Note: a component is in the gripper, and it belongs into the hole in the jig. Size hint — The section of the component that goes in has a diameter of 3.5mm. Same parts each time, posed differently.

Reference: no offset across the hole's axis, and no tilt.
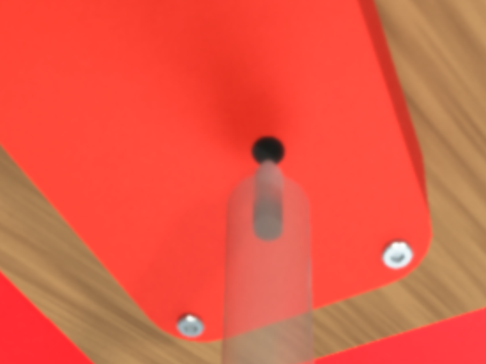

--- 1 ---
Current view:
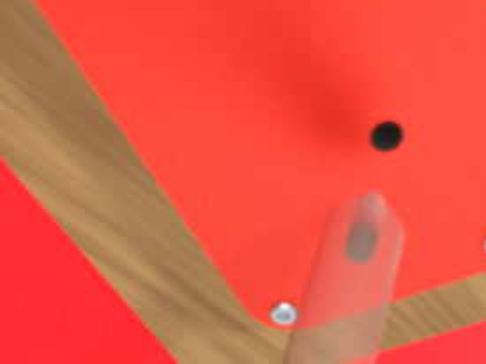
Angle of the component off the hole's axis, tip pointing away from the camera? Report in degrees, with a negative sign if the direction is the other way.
6
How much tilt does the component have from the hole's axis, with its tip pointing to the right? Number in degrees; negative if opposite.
13
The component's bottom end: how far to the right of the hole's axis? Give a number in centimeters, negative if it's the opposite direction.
-0.2
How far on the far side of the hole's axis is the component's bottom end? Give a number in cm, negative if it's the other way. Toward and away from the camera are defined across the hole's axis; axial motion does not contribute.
0.3

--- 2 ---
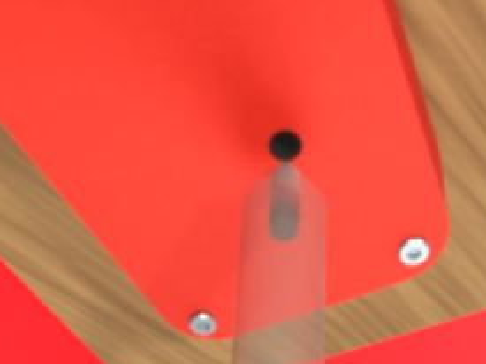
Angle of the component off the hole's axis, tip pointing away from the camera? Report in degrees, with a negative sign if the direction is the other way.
0
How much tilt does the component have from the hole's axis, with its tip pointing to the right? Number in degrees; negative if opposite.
2
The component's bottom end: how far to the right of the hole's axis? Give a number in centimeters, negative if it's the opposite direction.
0.0
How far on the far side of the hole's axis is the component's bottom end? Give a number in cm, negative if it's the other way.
0.1
